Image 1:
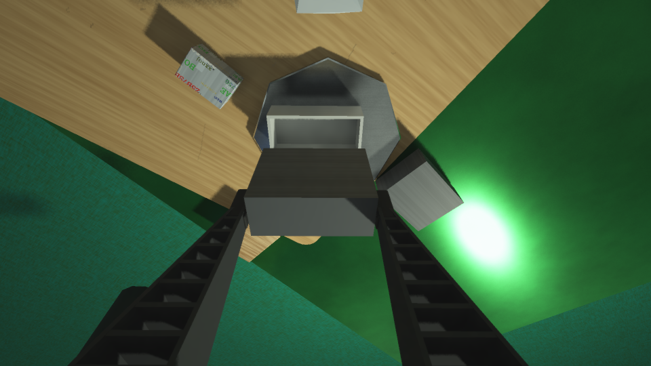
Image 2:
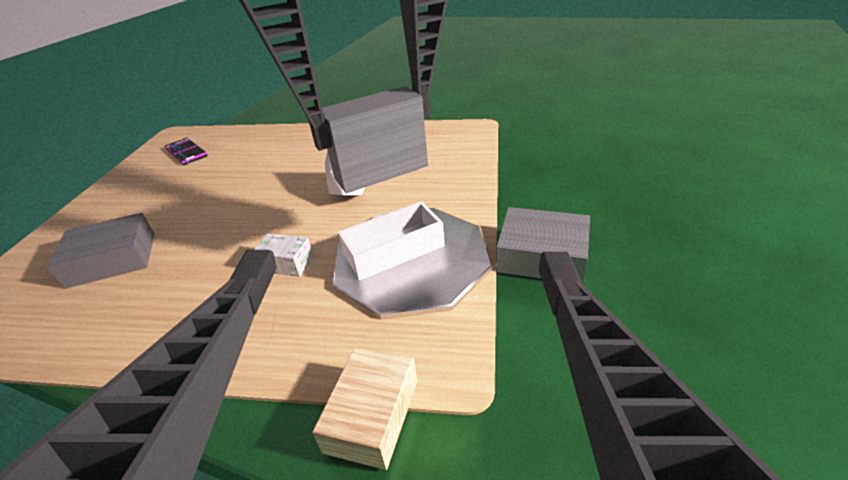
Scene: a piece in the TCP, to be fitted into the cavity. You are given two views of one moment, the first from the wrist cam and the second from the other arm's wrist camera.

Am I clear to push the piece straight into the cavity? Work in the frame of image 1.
Yes. It's lined up and straight, so slide it straight in.

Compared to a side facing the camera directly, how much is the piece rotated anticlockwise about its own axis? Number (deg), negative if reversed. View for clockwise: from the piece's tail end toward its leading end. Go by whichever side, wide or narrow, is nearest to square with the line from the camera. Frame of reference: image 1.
4
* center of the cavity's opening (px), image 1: (315, 137)
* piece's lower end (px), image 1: (314, 165)
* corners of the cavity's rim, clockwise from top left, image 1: (269, 118), (360, 119), (357, 154), (273, 154)
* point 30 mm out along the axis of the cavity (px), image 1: (314, 157)
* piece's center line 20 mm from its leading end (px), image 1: (313, 184)
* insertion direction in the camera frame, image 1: [0.00, -0.55, 0.83]
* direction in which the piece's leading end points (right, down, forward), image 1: [0.00, -0.55, 0.83]
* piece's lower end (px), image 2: (381, 172)
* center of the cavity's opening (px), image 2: (390, 227)
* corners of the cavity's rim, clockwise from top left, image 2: (341, 232), (420, 203), (438, 221), (355, 253)
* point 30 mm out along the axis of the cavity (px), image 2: (384, 191)
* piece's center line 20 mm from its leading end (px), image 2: (376, 144)
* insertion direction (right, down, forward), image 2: [0.08, 0.78, 0.62]
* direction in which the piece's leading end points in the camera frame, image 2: [0.08, 0.78, 0.62]
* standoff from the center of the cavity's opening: 43.8 mm
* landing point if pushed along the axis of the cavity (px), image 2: (390, 225)
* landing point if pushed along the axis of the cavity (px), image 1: (316, 135)

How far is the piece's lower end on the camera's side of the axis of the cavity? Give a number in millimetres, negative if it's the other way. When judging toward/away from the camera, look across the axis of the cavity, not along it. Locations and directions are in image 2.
-1.9

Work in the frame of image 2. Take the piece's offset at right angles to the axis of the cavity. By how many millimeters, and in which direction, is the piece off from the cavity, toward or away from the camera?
1.9 mm away from the camera
